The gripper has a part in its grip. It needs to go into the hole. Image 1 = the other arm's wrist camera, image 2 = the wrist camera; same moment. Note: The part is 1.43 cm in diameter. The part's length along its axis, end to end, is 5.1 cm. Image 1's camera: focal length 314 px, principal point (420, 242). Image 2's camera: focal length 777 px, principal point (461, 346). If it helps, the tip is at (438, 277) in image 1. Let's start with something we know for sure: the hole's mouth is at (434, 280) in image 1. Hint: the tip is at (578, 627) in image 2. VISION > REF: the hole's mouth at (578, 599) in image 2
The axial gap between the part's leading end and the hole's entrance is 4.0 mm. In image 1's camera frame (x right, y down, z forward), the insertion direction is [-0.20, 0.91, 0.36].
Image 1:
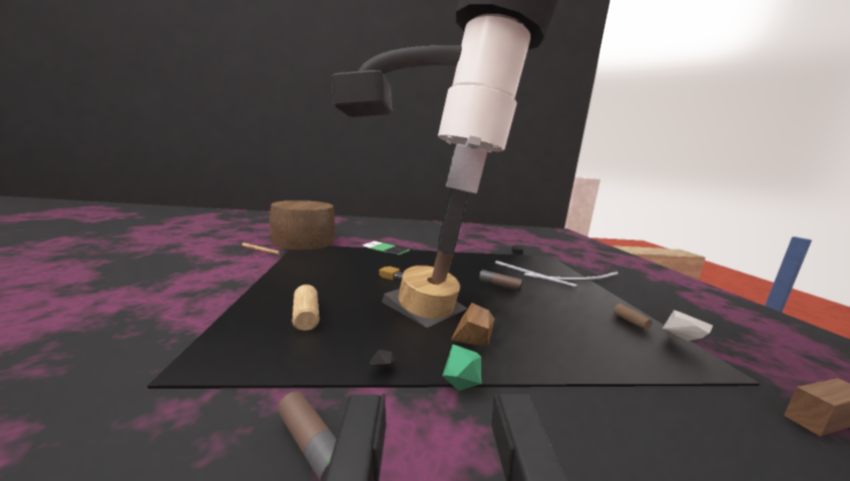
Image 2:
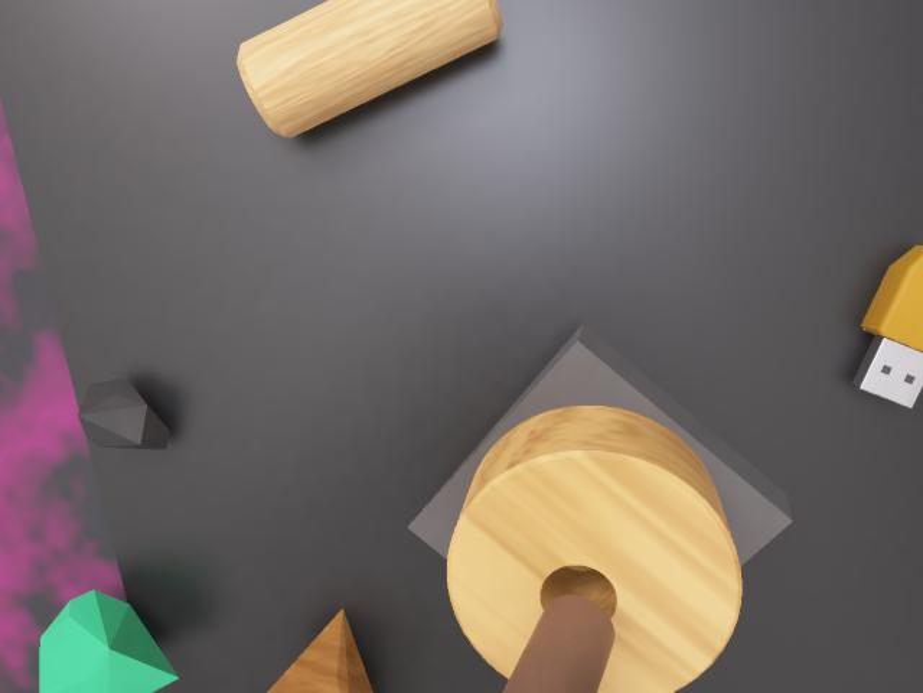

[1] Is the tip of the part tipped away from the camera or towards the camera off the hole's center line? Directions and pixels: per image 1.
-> away
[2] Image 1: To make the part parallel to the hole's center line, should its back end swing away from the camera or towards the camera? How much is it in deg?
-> away, 12°
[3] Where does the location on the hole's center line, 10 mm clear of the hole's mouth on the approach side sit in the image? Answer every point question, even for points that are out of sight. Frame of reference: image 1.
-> (436, 271)
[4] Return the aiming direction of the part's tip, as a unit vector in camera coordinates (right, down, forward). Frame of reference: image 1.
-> [-0.18, 0.81, 0.55]
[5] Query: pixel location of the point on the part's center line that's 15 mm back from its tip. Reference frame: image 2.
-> (557, 676)
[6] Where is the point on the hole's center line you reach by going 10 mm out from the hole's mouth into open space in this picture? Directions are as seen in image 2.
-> (576, 630)
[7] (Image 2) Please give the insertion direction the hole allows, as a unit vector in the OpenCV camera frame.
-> [0.17, -0.27, 0.95]
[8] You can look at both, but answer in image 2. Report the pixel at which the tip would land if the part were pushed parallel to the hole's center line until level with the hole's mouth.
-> (578, 614)
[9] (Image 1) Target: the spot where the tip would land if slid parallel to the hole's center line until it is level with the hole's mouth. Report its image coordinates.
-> (437, 281)
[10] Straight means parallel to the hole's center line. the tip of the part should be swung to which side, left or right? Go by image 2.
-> left
